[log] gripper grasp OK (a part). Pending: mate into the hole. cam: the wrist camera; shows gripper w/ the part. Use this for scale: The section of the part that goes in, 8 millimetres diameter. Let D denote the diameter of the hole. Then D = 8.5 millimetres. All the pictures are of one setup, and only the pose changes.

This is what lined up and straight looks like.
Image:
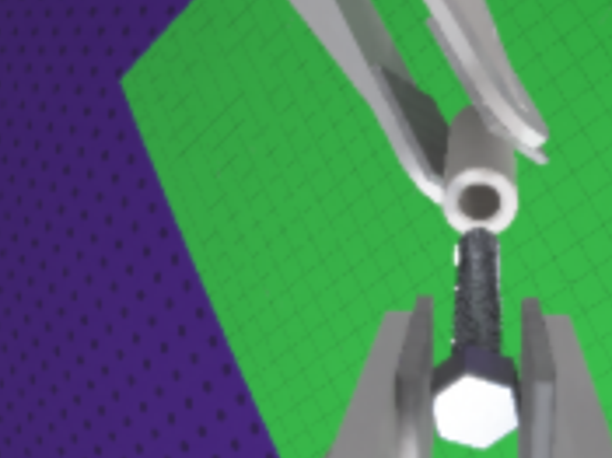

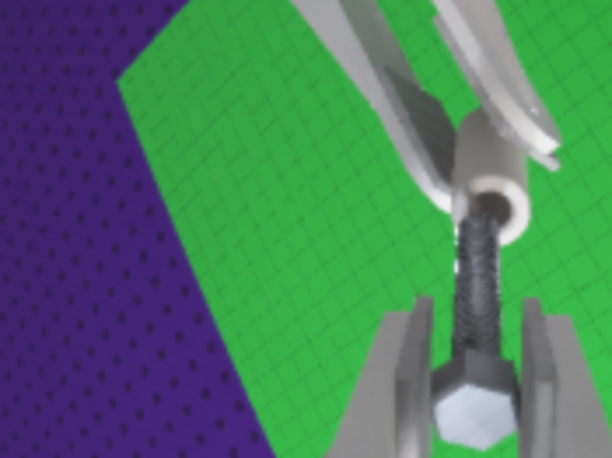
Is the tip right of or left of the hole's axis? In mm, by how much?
2 mm left
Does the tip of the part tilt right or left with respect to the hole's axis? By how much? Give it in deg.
0°
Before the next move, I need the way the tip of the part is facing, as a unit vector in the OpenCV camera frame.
[0.01, -0.62, 0.78]

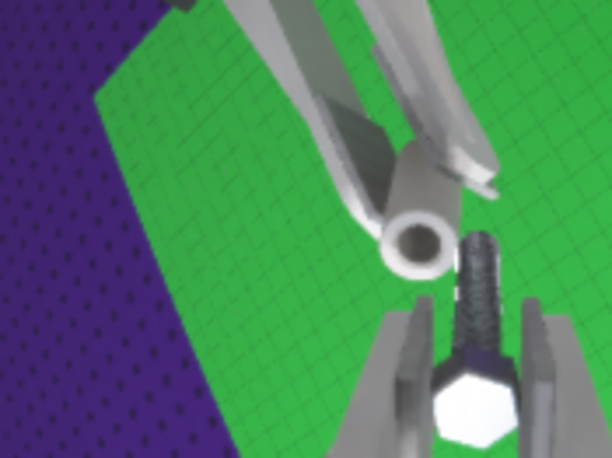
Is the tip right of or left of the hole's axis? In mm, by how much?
11 mm right
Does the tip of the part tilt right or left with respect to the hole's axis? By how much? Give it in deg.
0°
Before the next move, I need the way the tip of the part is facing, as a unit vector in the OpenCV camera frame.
[0.01, -0.55, 0.84]

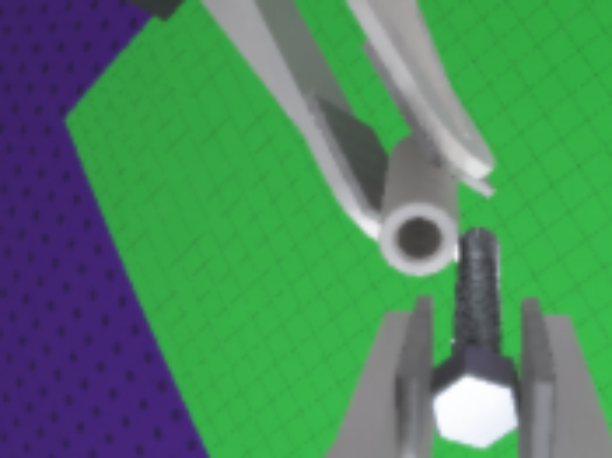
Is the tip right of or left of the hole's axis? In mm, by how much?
11 mm right
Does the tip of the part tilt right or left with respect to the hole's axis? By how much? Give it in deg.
2° right
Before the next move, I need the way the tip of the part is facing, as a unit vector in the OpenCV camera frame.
[0.01, -0.56, 0.83]

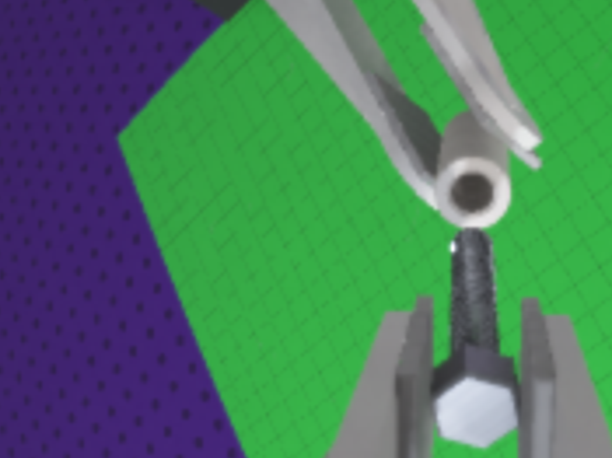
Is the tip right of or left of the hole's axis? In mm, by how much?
0 mm
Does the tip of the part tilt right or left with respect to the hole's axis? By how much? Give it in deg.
2° left
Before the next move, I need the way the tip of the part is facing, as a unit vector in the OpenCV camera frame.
[-0.02, -0.56, 0.83]

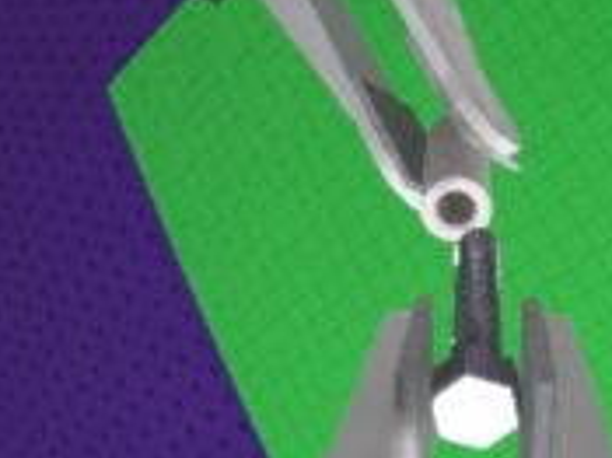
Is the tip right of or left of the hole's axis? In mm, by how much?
5 mm right
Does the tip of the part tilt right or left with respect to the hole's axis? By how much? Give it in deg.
1° right
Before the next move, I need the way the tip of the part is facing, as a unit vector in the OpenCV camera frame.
[0.01, -0.56, 0.83]

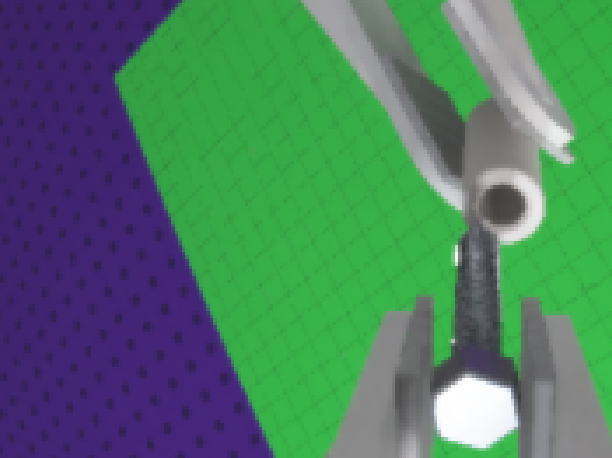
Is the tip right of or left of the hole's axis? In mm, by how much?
4 mm left
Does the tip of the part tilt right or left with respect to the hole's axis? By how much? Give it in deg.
0°
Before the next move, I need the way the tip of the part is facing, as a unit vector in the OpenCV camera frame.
[0.01, -0.56, 0.83]

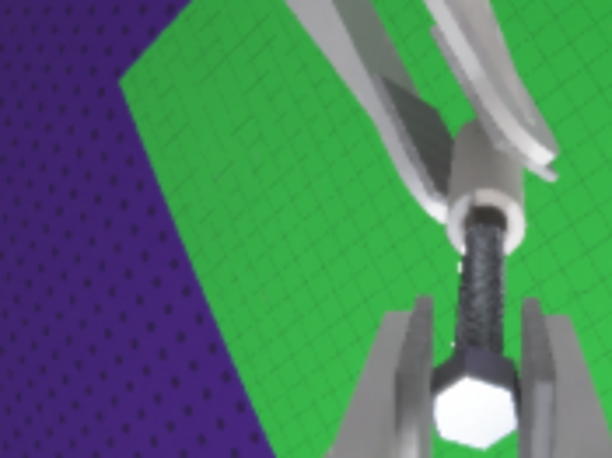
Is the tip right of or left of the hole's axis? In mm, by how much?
0 mm
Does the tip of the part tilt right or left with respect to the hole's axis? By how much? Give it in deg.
1° right
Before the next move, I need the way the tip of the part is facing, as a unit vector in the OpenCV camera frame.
[0.03, -0.58, 0.82]
